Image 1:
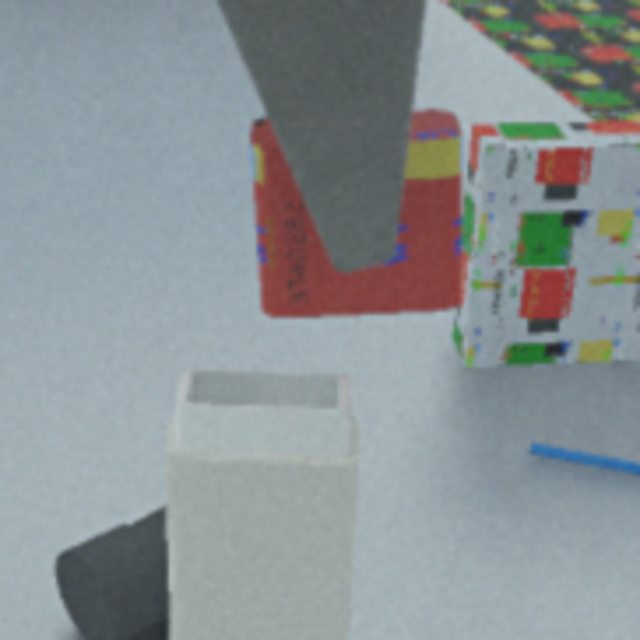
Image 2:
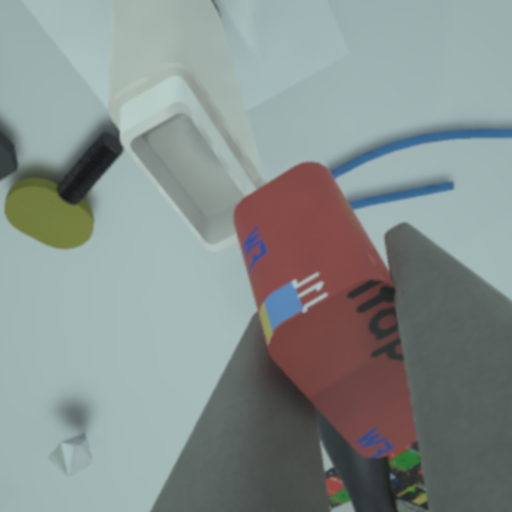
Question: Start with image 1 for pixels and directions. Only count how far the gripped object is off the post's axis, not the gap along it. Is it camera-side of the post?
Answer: No.
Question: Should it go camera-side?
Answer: Yes.
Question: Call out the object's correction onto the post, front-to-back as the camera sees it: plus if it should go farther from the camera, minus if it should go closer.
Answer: -14 mm
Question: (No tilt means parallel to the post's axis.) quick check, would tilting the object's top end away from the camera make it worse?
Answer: yes
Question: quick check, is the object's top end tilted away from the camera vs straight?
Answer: yes
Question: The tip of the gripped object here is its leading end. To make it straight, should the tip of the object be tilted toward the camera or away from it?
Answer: The tip should be tilted 4° away from the camera.
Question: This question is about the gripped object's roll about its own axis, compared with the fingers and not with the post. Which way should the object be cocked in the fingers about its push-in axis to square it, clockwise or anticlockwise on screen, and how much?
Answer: anticlockwise, 8°
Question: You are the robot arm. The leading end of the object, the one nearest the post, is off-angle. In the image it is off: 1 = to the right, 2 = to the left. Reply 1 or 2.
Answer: 1
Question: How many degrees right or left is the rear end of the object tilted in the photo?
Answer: 4° left.
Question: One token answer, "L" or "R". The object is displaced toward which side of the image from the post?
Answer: R
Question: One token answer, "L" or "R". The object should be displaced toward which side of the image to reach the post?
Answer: L
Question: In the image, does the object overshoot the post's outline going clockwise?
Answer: No.
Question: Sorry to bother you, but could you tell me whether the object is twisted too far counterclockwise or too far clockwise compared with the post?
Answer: Counterclockwise
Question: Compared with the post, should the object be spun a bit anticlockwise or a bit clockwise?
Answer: clockwise
